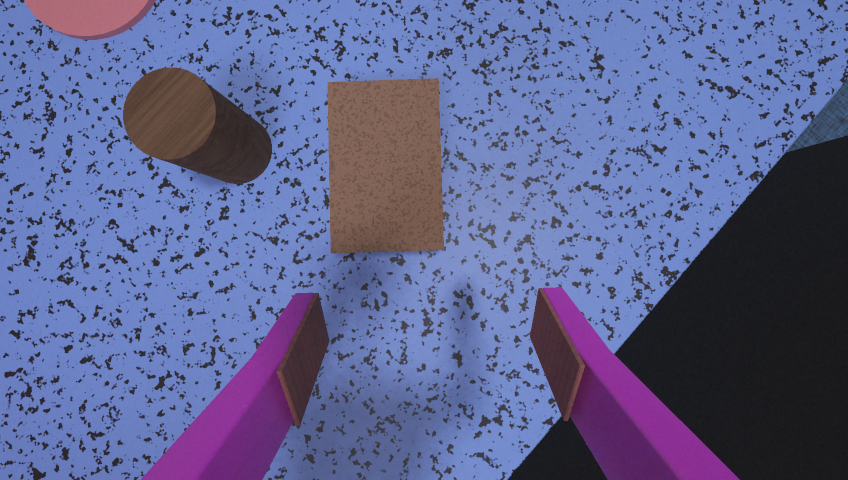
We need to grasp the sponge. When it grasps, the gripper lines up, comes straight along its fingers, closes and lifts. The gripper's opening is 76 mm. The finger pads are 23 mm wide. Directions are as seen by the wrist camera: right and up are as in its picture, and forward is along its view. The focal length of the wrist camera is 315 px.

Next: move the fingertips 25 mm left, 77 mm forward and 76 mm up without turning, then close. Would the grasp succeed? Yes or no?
Yes

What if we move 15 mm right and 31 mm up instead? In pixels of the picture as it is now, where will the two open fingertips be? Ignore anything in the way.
(364, 232) and (574, 227)

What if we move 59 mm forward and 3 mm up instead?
(359, 285) and (496, 282)

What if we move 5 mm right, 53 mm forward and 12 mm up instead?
(365, 270) and (507, 267)

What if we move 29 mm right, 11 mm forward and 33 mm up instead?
(406, 227) and (598, 222)

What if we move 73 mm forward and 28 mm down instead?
(363, 334) and (490, 331)

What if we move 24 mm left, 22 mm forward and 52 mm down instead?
(285, 424) and (461, 421)

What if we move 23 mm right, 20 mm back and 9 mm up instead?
(380, 305) and (635, 299)

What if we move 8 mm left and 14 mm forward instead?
(316, 309) and (502, 305)
